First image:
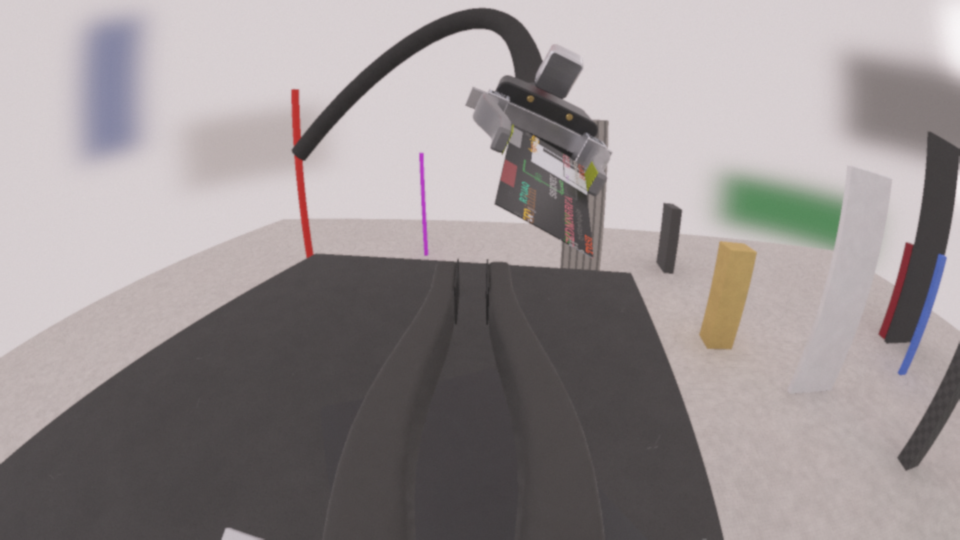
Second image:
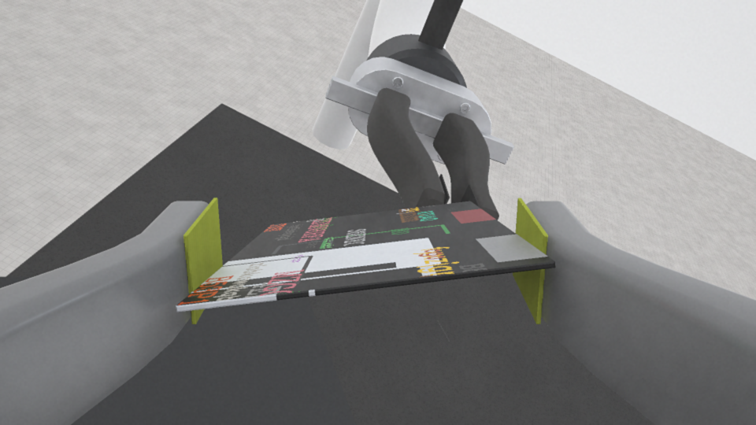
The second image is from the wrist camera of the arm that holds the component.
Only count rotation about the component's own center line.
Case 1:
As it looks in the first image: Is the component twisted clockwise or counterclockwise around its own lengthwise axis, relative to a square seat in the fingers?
clockwise
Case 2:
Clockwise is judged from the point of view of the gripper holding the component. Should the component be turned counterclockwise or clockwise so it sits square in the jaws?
clockwise
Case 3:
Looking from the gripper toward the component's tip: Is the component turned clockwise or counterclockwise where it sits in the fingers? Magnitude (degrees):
7 deg counterclockwise
